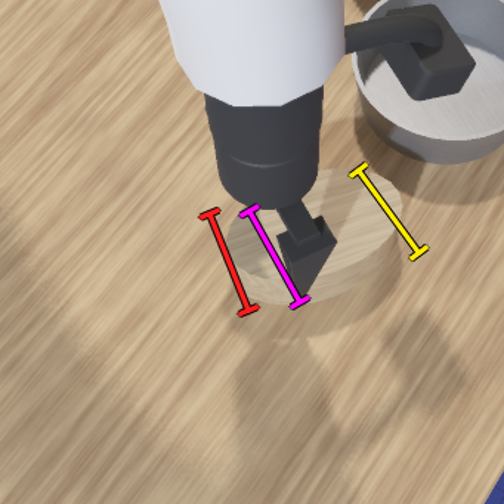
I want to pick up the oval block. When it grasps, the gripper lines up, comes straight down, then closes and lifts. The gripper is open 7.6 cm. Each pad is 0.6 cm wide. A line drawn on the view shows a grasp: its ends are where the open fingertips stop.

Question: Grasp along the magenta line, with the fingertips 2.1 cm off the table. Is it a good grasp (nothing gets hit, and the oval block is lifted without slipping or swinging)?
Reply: Yes.
